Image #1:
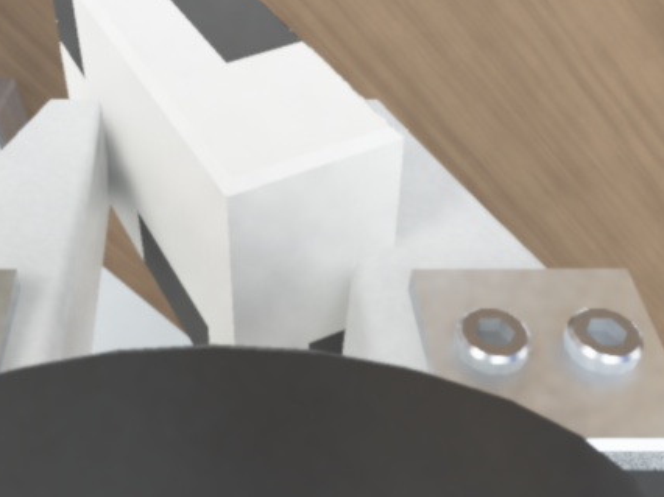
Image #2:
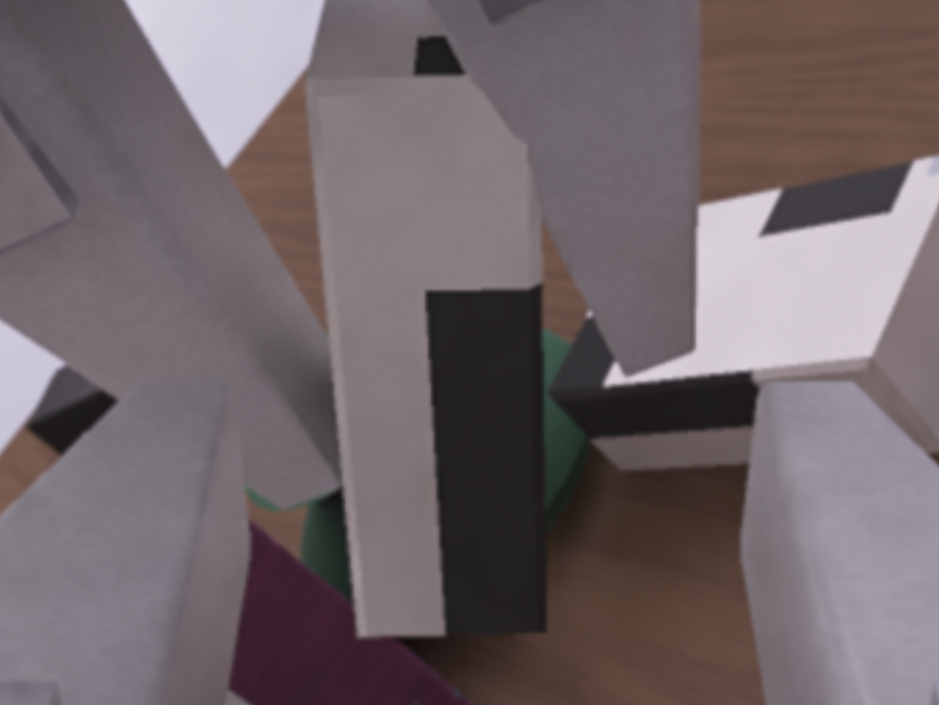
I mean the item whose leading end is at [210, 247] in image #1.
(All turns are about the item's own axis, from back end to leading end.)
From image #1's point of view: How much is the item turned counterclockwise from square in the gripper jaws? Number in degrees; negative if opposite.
+24
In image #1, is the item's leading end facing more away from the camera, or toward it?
Away
